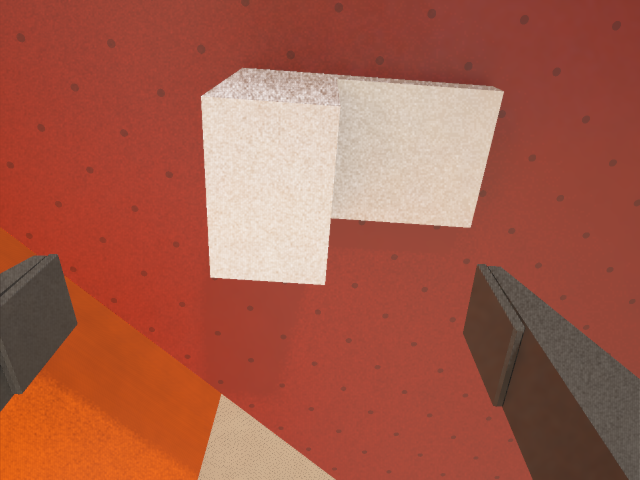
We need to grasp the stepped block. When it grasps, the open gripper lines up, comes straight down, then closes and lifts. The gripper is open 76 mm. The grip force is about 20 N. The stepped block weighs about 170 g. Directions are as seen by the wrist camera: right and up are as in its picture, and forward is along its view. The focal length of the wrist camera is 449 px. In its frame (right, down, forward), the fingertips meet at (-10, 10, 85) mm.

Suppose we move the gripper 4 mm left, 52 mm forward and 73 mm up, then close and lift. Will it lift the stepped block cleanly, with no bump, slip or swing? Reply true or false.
false
